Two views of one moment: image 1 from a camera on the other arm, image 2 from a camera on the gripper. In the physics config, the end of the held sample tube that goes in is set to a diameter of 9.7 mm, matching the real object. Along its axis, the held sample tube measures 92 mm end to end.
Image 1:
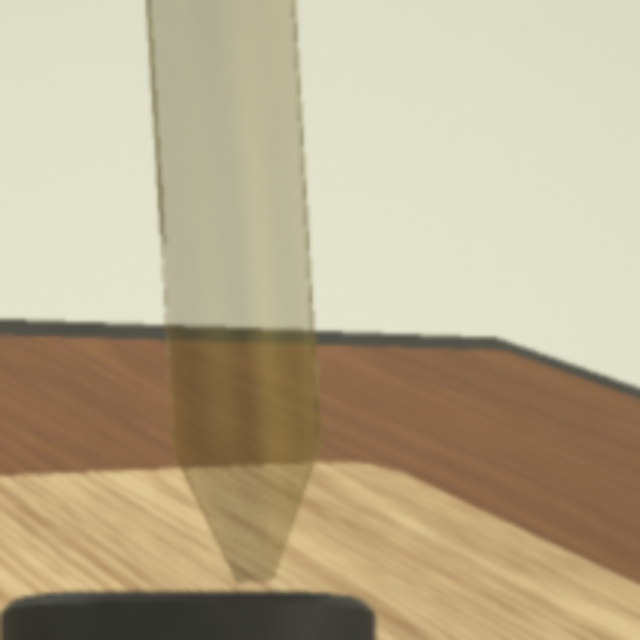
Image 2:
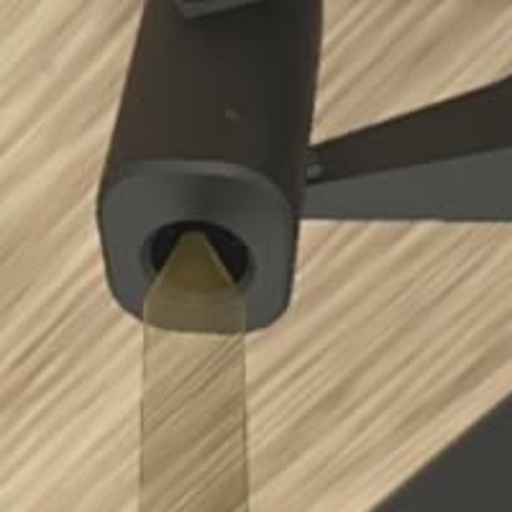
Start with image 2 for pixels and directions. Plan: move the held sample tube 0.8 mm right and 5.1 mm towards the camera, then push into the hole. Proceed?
Not yet. That move goes the wrong way. Swing the held sample tube's rear end 7.8 degrees left and 2.1 degrees towards the camera, pivoting on its tip. Shift the held sample tube 0.8 mm right and 5.1 mm away from the camera. Then guide it straight in.
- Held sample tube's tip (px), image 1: [255, 581]
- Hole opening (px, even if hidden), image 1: [177, 609]
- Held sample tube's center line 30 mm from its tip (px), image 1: [227, 121]
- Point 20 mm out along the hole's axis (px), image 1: [177, 313]
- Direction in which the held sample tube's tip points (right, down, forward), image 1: [0.06, 1.00, 0.05]
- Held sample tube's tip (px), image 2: [193, 239]
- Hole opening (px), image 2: [197, 264]
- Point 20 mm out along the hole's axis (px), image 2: [170, 414]
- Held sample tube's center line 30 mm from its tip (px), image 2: [193, 495]
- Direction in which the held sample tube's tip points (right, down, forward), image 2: [0.00, -0.88, 0.47]
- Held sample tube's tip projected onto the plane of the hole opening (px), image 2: [196, 227]
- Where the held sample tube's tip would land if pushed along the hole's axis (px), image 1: [255, 608]
